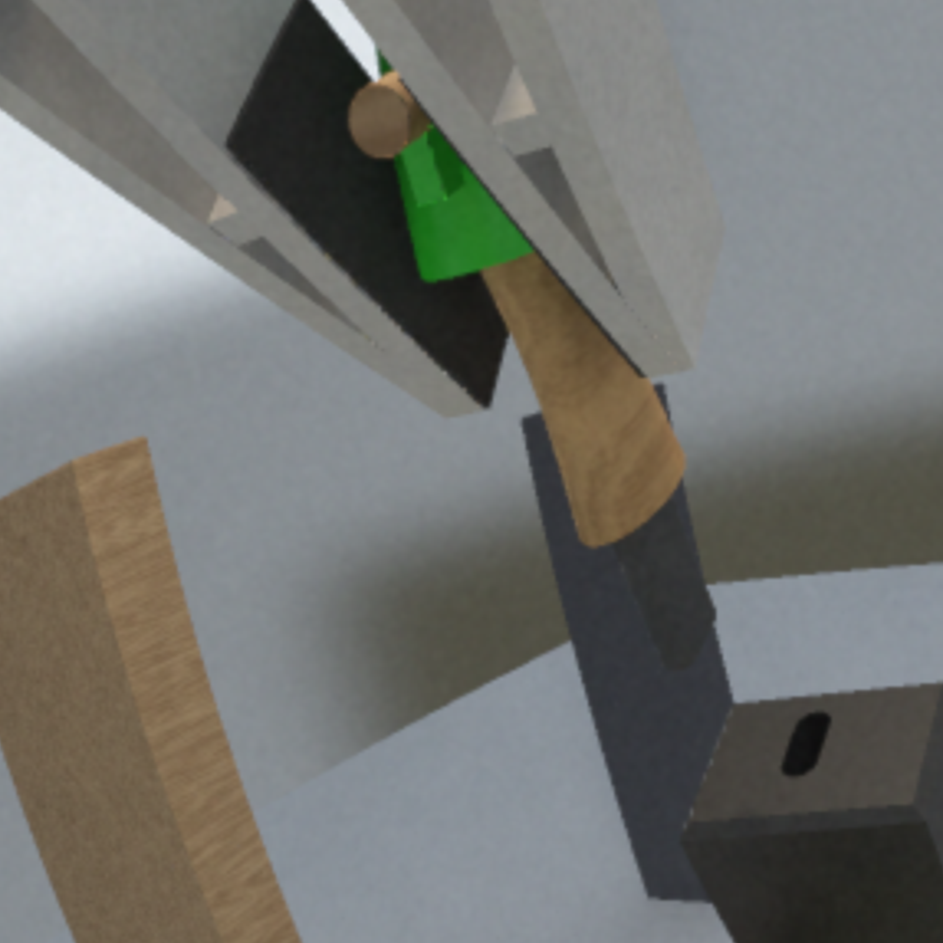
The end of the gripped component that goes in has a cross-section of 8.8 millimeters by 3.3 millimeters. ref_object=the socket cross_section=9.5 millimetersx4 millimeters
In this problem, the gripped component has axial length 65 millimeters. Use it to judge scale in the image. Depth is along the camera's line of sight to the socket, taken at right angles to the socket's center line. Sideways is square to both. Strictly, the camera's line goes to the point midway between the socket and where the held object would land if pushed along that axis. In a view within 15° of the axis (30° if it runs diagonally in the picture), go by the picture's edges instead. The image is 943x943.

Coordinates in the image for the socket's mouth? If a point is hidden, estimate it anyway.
[806, 743]

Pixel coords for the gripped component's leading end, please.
[691, 640]

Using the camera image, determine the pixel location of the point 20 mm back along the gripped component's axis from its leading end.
[614, 446]

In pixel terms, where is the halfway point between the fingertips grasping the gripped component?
[580, 321]

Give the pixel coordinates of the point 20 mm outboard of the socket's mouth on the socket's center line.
[742, 576]

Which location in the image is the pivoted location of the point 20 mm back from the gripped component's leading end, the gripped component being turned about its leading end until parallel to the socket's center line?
[616, 445]

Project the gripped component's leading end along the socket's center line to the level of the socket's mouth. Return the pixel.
[754, 786]

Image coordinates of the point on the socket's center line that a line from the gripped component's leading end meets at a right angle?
[750, 597]

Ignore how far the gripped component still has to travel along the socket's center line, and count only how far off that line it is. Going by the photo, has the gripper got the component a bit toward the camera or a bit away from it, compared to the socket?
A bit toward the camera, 2.8 mm.

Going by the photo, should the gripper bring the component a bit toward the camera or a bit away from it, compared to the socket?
A bit away from the camera, 2.8 mm.

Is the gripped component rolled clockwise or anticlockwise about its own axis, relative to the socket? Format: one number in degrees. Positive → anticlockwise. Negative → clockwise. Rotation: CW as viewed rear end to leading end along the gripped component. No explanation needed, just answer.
-1

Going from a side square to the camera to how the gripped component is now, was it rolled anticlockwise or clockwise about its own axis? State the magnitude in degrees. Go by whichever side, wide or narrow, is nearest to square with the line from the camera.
33 deg clockwise
